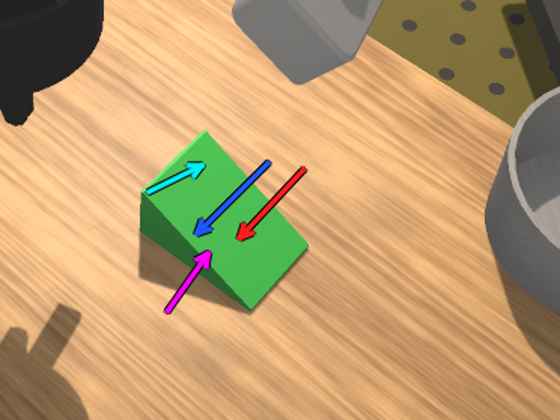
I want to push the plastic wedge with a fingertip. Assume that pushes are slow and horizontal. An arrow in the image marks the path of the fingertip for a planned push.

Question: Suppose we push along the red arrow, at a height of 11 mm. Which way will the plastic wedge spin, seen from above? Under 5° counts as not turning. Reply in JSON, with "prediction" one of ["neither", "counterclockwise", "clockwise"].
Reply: {"prediction": "clockwise"}
